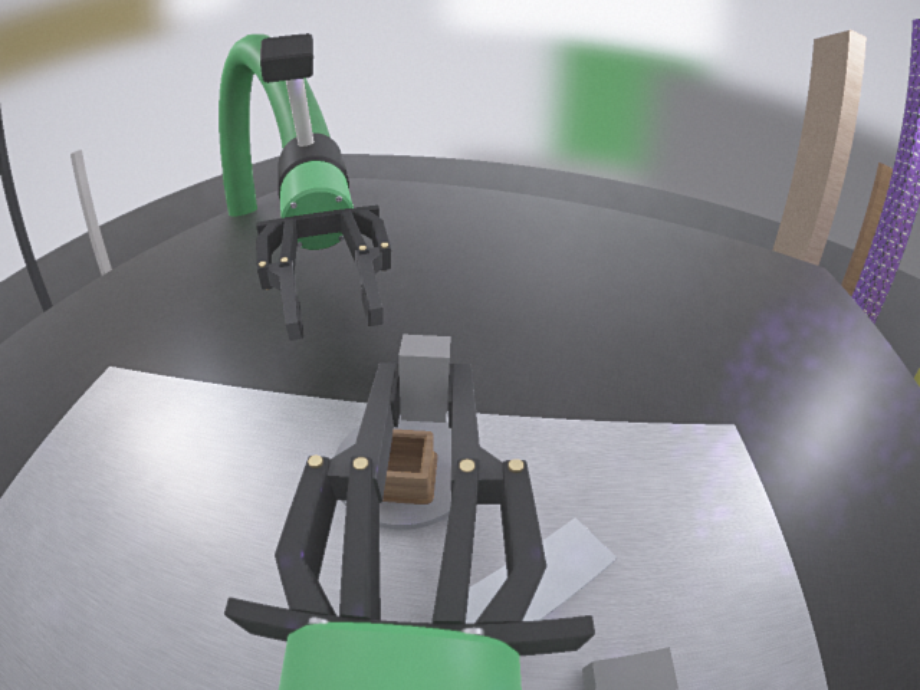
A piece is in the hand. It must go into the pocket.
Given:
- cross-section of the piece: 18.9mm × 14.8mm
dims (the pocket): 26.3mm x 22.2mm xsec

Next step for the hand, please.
Tilt the piece's top 2.4 degrees left, pivoting on its bottom. Twist it 2.3 degrees clockwise, as seen from its top. Move the piece 14.9 mm left and 3.6 mm away from the camera. Then push it straight in.
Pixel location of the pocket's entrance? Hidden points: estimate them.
(395, 451)
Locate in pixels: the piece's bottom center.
(424, 409)
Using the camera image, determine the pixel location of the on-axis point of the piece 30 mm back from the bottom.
(425, 352)
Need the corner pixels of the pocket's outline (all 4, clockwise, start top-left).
(373, 433), (424, 436), (420, 471), (364, 467)
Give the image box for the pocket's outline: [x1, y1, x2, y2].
[364, 433, 424, 471]
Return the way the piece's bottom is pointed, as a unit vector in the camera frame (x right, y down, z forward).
[-0.06, 0.84, 0.54]
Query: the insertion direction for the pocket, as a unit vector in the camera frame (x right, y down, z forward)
[-0.02, 0.82, 0.57]
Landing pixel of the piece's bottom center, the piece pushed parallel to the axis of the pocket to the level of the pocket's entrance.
(426, 454)
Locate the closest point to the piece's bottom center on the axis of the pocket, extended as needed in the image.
(389, 406)
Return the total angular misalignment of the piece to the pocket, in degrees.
2.8 degrees
